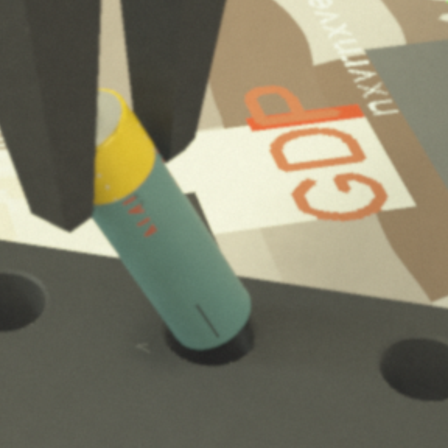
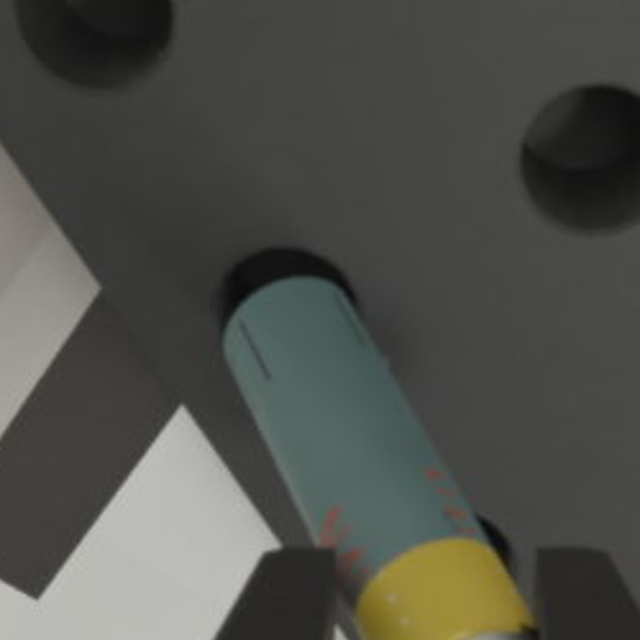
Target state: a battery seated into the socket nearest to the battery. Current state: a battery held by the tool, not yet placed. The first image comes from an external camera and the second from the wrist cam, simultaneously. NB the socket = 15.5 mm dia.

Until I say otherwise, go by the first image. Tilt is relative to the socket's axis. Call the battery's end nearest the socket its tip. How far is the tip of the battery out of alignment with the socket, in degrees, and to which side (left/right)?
25 degrees, right

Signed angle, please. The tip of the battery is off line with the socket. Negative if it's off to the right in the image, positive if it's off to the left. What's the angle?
-25°

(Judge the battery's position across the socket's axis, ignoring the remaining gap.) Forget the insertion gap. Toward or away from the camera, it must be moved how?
Away from the camera

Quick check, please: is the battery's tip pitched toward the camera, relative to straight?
No

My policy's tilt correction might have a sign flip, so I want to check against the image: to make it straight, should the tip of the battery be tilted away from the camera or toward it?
The tip should be tilted toward the camera.

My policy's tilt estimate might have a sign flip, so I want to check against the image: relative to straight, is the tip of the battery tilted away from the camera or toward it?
The tip is tilted away from the camera.
